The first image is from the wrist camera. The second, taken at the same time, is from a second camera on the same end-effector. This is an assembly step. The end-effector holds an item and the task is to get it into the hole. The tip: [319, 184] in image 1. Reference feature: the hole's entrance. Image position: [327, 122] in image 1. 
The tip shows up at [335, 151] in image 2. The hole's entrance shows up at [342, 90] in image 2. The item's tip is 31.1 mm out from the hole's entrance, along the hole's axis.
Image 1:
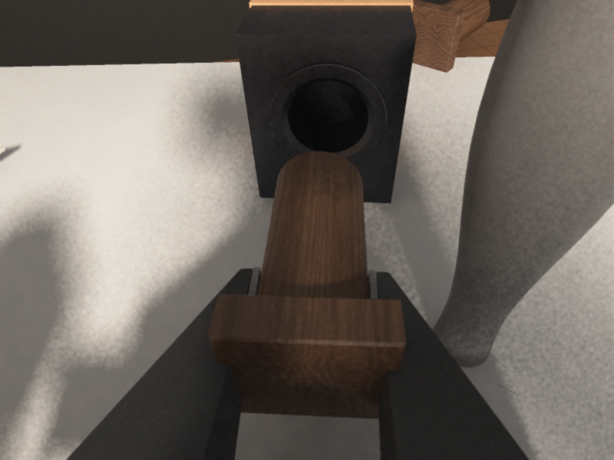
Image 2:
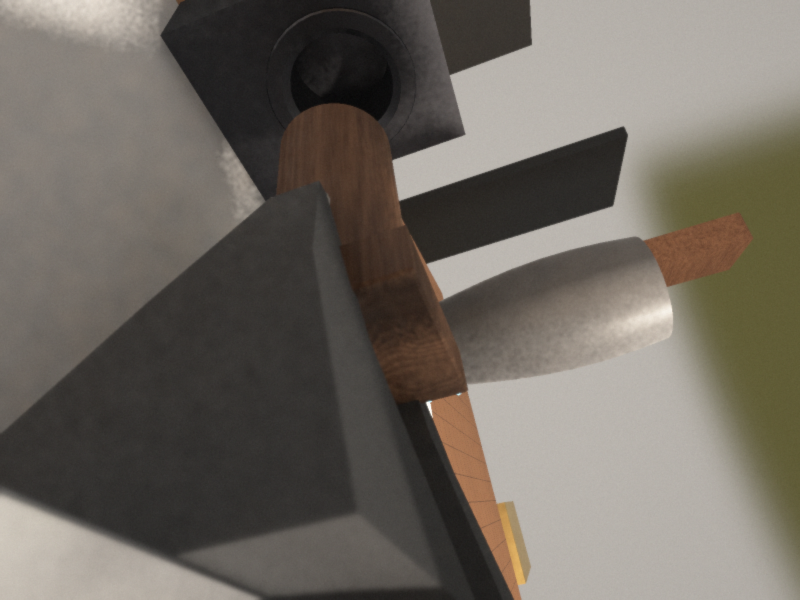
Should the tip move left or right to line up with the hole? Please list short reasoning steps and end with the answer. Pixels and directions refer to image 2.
Tip at [335, 151], hole at [342, 90]
Gap along the axis ≈ 31.1 mm
Pushed straight in, it lands at [335, 93]
Its miss has a component of 7.3 px left
Scale that way ≈ 3.69 px/mm
Offset = 7.3 / 3.69 = 2.0 mm
Answer: Right
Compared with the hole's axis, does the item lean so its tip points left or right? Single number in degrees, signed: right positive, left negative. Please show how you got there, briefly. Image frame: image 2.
Tip at [335, 151]
20 mm back along its center line: [338, 205]
If it were straight, that would be at [336, 201]
The difference has a component of 1.5 px right
At about 4.86 px/mm, that's 1.5 / 4.86 = 0.3 mm
Its back end leans asin(0.3 / 20) = 1° that way, so its tip points left
Answer: -1
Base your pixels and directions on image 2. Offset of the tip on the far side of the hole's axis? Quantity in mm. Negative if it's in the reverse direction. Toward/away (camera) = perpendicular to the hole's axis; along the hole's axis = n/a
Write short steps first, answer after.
Image 2: tip at [335, 151], hole at [342, 90]
Image 1: tip at [319, 184], hole at [327, 122]
Let g be the gap along the axis, d the offset away from image 2's camera, and s the offset to the right in image 2
s ≈ -2.0 mm
In image 2 it looks 13.2 mm out along the axis: 0.4 g + 0.91 d + 0.01 s = 13.2
In image 1 it looks 0.2 mm across the axis (right is positive): 0.96 d + 0.27 s = 0.2
Solving: g = 31.3 mm, d = 0.8 mm
Answer: 0.8
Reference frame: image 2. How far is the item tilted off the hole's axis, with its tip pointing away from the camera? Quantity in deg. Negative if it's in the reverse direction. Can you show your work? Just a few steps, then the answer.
Tip at [335, 151]
20 mm back along its center line: [338, 205]
If it were straight, that would be at [336, 201]
The difference has a component of 3.5 px away from the camera
At about 4.03 px/mm, that's 3.5 / 4.03 = 0.9 mm
Its back end leans asin(0.9 / 20) = 3° that way, so its tip points toward the camera
Answer: -3
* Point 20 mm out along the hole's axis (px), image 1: [322, 156]
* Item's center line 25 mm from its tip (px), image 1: [316, 246]
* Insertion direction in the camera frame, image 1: [0.10, -0.71, 0.69]
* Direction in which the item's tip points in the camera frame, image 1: [0.06, -0.72, 0.69]
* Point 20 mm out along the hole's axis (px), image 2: [343, 125]
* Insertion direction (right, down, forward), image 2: [-0.09, -0.71, 0.69]
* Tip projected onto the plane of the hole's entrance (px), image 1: [327, 127]
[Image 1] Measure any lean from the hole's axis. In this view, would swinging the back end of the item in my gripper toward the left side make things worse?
No
